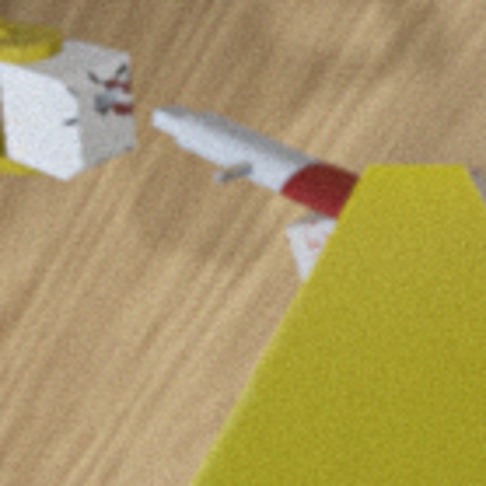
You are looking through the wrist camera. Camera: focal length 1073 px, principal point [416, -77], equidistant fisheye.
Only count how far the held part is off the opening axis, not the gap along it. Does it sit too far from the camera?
No.
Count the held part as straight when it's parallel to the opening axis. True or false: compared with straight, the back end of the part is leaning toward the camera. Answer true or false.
false
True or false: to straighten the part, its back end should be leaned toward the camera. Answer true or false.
true
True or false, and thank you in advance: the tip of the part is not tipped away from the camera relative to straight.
True
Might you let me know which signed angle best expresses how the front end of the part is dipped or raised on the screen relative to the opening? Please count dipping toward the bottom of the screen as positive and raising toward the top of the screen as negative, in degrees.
-7°
